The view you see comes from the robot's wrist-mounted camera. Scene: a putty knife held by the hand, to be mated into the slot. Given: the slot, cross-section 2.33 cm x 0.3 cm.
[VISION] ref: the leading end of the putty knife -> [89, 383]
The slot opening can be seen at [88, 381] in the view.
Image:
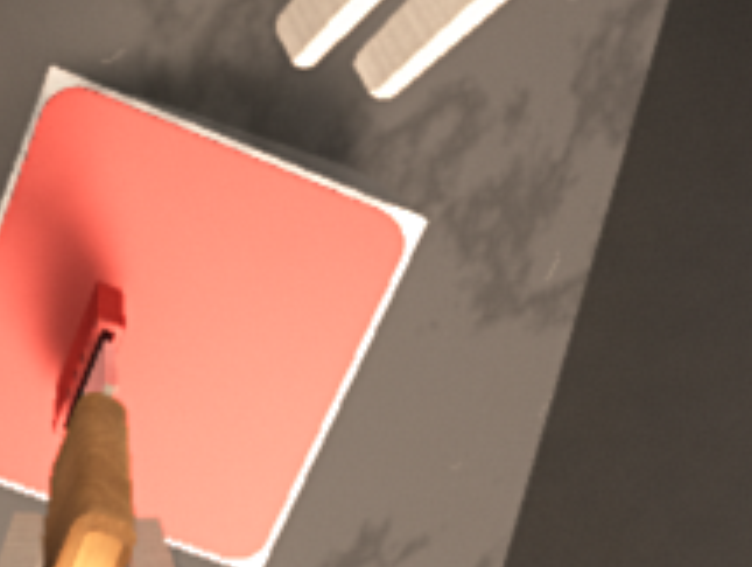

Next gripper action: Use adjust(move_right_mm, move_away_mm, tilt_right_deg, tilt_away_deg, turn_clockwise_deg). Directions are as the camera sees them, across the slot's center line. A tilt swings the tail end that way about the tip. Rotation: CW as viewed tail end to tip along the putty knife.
adjust(-0.2, 0.2, 0, 0, 0)

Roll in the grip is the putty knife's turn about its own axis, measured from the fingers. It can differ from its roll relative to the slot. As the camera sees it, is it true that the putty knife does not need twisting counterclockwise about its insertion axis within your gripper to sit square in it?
No

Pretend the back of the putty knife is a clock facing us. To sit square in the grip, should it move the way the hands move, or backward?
It should move backward, 20°.
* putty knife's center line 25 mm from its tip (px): [89, 422]
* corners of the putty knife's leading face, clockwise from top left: [104, 340], [109, 342], [75, 425], [70, 423]
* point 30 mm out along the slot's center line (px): [88, 428]
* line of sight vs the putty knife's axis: 17°
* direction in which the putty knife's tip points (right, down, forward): [-0.03, -0.39, 0.92]
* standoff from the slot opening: 0.002 m
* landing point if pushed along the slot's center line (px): [89, 380]
